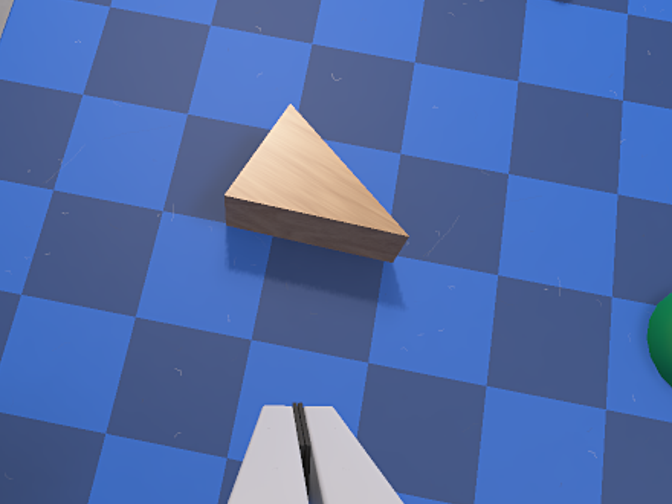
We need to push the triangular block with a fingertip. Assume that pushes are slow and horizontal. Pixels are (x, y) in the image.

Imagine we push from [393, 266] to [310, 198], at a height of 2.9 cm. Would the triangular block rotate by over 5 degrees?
Yes.
